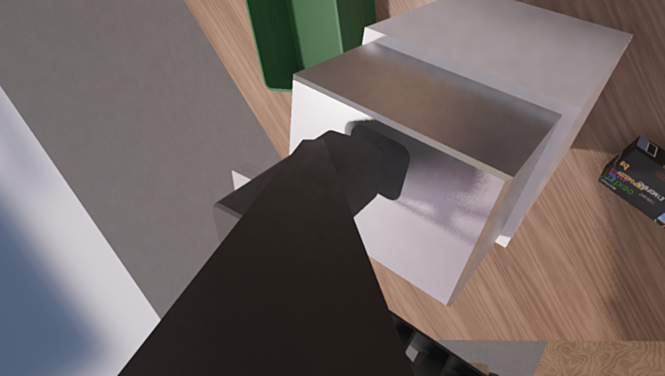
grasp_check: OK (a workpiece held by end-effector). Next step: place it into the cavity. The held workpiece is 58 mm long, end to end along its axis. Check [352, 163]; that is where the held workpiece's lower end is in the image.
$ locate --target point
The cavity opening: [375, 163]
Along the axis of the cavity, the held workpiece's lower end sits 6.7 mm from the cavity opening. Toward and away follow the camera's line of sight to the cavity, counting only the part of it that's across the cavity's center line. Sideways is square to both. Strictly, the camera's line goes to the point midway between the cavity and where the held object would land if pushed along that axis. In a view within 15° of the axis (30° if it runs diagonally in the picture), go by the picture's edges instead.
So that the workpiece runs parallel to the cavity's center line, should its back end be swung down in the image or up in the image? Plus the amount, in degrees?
2 degrees up

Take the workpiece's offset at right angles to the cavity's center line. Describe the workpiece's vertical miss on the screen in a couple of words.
Too far up

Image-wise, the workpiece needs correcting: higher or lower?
Lower

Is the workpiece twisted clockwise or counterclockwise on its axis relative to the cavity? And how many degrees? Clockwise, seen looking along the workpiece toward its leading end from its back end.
8 degrees counterclockwise

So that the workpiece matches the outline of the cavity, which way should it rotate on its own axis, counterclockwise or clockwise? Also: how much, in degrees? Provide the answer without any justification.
8 degrees clockwise

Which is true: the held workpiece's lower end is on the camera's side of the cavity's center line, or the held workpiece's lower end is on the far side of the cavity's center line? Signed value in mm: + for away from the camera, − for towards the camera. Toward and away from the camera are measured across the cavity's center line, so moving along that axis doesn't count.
3.7

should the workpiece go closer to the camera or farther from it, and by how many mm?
closer to the camera, 3.7 mm

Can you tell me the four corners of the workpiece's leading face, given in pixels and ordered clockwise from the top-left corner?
[327, 128], [379, 146], [376, 198], [329, 178]

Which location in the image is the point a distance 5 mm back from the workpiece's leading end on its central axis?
[344, 169]

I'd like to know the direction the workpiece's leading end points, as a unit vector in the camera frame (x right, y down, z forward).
[0.60, -0.48, 0.64]

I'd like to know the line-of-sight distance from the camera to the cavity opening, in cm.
16.8 cm

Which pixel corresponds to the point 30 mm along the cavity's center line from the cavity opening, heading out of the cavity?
[328, 199]

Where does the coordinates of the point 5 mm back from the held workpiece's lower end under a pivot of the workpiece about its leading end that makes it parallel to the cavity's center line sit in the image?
[344, 169]

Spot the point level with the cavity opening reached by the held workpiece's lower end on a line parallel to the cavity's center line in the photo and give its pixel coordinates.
[362, 156]
